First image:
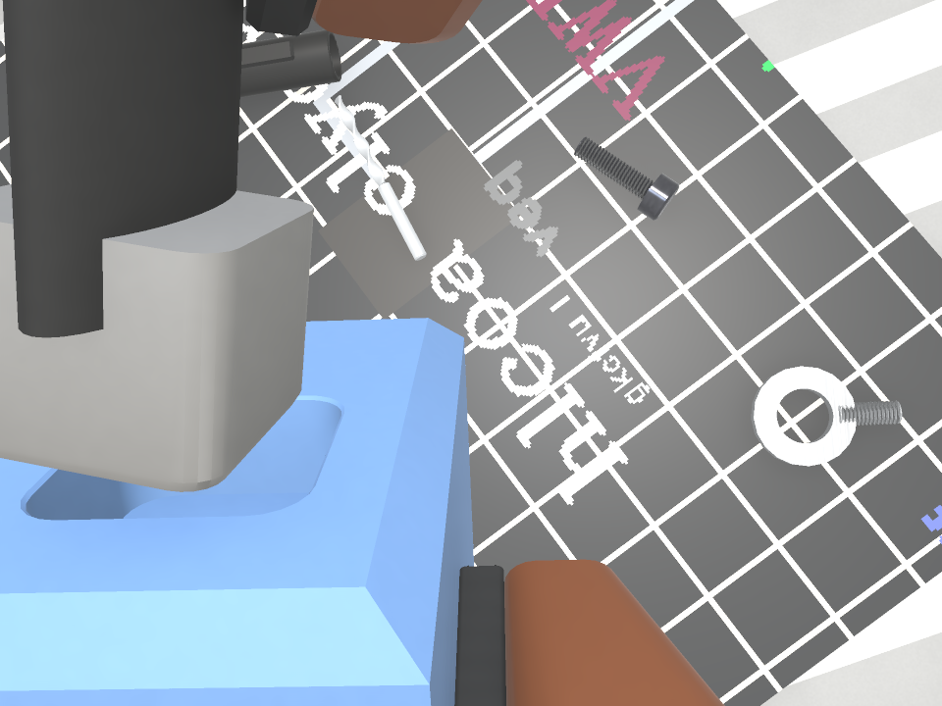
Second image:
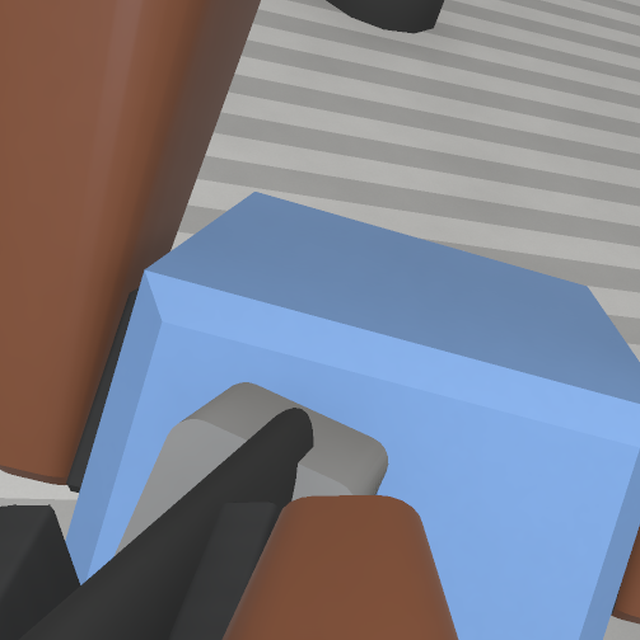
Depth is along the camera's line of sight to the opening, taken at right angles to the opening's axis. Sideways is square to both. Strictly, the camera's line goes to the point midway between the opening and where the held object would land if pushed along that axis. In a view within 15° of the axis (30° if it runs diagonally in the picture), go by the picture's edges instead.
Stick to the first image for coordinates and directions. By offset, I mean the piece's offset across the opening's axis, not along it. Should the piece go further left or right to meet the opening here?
right
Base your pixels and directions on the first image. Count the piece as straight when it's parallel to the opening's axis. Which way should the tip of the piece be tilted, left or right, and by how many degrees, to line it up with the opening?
Right, 9 degrees
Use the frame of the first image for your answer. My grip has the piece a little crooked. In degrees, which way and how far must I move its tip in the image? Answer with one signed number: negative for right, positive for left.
-9°
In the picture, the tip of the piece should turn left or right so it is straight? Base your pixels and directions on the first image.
right
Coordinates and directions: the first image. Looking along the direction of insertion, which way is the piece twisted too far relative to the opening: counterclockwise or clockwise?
clockwise
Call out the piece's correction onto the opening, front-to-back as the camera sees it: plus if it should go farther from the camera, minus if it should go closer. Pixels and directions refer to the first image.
+3.7 mm
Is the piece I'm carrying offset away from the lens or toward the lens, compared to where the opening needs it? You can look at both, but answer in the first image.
It's offset toward the lens.
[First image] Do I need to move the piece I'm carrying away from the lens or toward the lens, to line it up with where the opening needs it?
I need to move it away from the lens.
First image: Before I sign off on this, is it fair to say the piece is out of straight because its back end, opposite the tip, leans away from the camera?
No
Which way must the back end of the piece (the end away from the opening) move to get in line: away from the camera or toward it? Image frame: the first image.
Away from the camera
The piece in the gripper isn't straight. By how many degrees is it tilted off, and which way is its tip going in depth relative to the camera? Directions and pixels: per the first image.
4°, tip away from the camera
